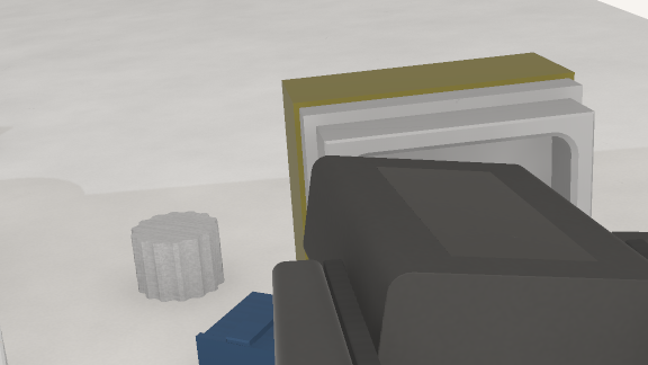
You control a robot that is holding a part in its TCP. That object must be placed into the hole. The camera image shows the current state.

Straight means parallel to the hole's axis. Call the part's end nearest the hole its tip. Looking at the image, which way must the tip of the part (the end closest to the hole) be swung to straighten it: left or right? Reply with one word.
right

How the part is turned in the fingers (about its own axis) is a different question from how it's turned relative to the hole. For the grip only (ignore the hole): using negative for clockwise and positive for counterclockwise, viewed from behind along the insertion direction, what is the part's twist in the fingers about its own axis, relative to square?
-8°

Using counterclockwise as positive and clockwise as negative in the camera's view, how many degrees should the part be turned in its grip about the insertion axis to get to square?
+8°

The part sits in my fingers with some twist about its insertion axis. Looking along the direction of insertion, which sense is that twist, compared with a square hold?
Clockwise

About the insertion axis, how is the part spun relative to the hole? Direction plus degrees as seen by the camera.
CW 10°

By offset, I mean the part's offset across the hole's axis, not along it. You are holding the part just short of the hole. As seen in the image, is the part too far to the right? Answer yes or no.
No

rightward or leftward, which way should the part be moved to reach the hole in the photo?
rightward
